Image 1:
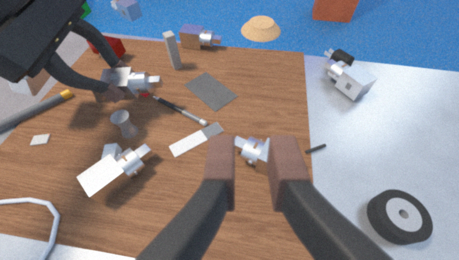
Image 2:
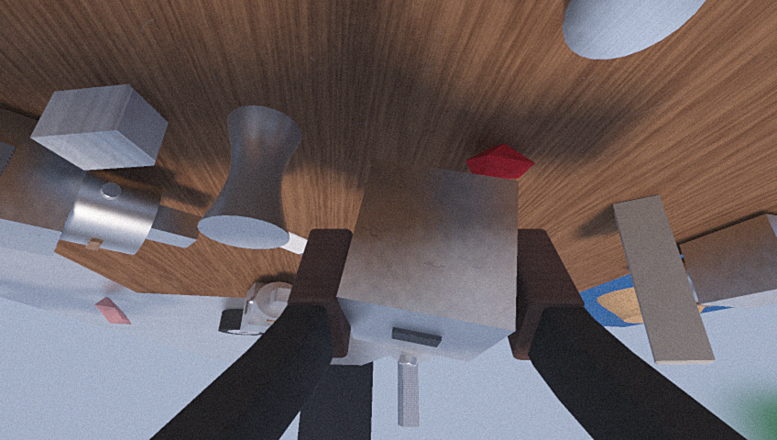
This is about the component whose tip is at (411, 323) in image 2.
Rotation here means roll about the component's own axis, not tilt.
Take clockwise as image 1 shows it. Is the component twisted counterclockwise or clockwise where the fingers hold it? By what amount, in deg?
10° counterclockwise
